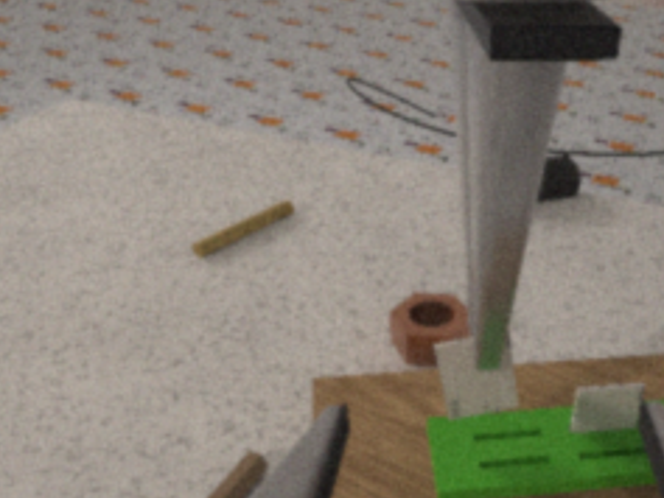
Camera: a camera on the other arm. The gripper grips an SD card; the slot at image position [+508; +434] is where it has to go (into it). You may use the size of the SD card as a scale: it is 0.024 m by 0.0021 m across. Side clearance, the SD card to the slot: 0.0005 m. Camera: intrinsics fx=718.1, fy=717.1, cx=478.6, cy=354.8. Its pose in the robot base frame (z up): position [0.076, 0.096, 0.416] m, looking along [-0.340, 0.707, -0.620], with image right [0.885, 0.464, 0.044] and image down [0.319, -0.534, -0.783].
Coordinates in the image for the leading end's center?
[483, 411]
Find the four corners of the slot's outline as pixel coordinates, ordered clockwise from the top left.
[473, 434], [541, 428], [543, 434], [474, 440]
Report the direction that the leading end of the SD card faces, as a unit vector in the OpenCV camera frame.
[0.12, 0.77, 0.63]
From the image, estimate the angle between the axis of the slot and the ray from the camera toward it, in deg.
46 degrees
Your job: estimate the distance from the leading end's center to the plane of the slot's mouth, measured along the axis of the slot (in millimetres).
12.5 mm
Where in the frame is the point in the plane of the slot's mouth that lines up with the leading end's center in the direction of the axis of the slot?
[481, 437]
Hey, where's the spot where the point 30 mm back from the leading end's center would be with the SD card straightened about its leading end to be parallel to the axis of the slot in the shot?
[487, 342]
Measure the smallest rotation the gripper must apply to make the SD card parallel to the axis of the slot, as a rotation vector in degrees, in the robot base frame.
[-5, 8, 0]
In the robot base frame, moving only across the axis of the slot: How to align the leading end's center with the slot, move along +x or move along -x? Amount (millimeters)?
+x, 7.6 mm
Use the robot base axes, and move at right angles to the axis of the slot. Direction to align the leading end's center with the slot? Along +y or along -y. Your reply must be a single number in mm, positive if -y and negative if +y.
-6.2
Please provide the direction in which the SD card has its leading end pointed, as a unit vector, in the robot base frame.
[0.13, 0.09, -0.99]
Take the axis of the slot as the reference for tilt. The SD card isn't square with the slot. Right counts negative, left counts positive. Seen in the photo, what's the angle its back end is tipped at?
9°
